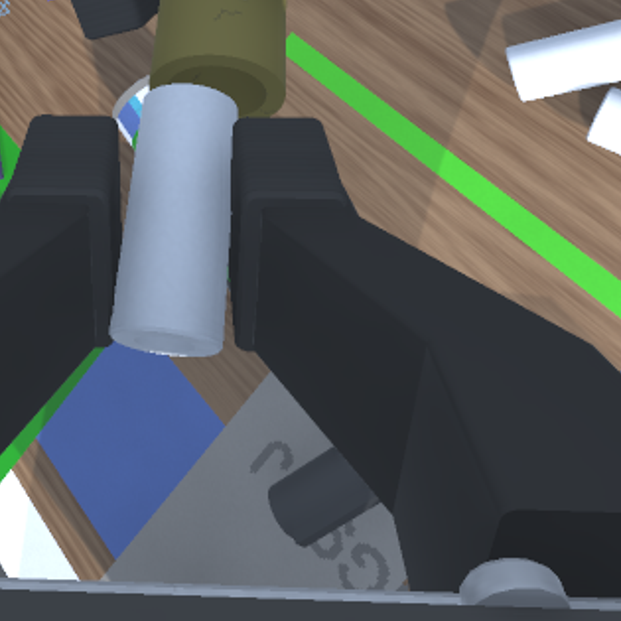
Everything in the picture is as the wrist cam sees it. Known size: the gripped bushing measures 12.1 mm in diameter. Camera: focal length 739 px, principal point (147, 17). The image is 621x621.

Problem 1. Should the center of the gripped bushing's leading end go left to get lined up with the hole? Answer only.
No
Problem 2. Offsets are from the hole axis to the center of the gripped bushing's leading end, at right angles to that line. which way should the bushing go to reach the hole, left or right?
right
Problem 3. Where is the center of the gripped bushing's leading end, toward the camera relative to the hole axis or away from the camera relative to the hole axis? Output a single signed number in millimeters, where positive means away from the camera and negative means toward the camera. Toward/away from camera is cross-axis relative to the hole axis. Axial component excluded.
-0.1
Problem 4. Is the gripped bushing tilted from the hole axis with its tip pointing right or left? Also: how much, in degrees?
Right, 1 degree
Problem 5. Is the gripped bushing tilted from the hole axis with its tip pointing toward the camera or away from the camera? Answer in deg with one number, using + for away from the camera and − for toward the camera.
-2
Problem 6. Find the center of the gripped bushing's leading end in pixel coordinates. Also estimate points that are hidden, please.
(189, 107)
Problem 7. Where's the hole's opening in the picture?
(216, 93)
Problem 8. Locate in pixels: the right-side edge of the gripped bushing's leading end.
(237, 112)
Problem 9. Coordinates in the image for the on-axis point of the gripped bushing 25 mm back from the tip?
(168, 312)
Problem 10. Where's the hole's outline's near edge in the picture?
(219, 65)
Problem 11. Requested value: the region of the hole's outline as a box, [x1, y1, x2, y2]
[167, 65, 266, 117]
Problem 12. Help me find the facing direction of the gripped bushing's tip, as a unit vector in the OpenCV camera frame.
[0.12, -0.82, 0.56]
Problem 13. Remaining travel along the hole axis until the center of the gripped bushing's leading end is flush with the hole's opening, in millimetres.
2.5 mm
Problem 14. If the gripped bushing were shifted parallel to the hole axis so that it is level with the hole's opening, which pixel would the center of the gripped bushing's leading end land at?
(191, 90)
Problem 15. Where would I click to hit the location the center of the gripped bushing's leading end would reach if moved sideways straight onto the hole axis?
(215, 110)
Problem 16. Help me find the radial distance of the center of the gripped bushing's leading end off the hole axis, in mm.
3.2 mm
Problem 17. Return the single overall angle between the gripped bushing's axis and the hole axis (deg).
2 degrees
